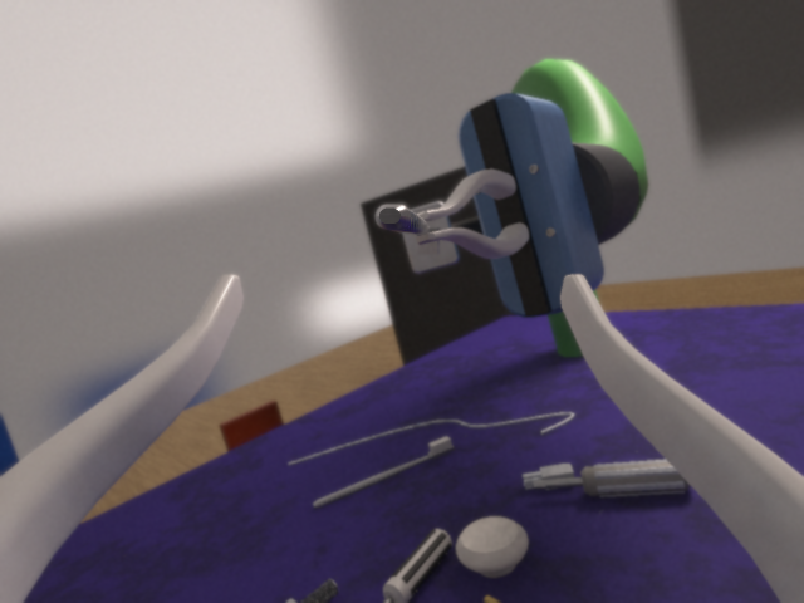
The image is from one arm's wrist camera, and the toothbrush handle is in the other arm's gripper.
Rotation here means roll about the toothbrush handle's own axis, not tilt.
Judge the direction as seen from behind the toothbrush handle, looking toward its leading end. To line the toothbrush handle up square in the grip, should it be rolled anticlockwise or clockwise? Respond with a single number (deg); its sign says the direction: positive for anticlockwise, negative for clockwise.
-16
